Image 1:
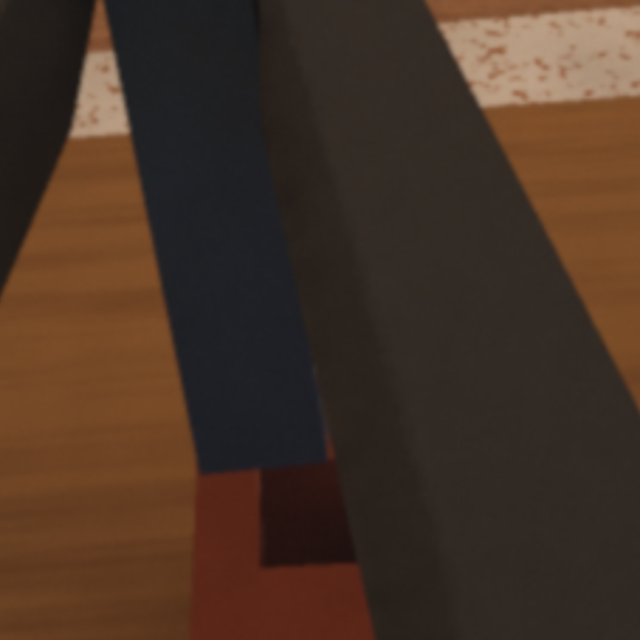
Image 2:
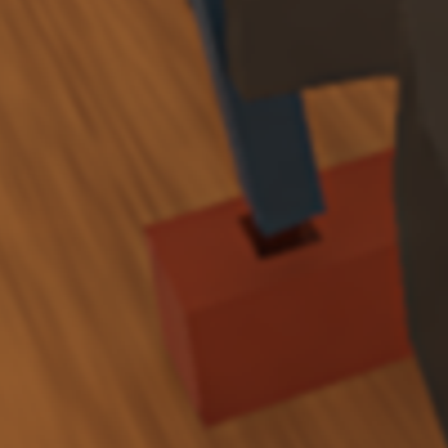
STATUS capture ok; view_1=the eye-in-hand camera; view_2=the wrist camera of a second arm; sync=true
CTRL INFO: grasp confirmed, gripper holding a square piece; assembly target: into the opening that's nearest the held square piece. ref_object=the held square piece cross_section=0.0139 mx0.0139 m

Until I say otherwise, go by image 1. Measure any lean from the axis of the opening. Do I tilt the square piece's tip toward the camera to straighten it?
No.
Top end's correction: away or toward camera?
toward
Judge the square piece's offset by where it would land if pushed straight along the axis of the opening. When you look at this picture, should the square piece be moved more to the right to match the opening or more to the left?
right
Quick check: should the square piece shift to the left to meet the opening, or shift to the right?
It should shift to the right.
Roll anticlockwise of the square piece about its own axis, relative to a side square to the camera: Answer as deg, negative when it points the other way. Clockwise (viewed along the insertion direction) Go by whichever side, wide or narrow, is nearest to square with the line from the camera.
-9
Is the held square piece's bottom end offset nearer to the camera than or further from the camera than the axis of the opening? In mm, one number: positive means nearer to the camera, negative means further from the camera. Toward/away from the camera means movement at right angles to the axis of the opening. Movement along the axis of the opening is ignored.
-0.5
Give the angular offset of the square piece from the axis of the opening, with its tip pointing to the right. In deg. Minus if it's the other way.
5
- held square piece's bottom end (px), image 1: (265, 424)
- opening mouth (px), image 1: (321, 510)
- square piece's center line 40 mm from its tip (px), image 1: (207, 106)
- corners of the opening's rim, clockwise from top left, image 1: (258, 463), (380, 456), (390, 561), (259, 568)
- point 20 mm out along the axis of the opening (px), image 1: (315, 382)
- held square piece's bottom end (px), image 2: (283, 200)
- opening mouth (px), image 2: (279, 228)
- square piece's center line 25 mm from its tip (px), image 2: (264, 121)
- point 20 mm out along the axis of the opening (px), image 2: (273, 160)
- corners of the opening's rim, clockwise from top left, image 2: (236, 217), (298, 197), (323, 240), (260, 261)
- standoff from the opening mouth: 13.7 mm
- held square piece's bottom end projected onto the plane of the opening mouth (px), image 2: (287, 246)
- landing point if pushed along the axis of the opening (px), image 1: (271, 510)
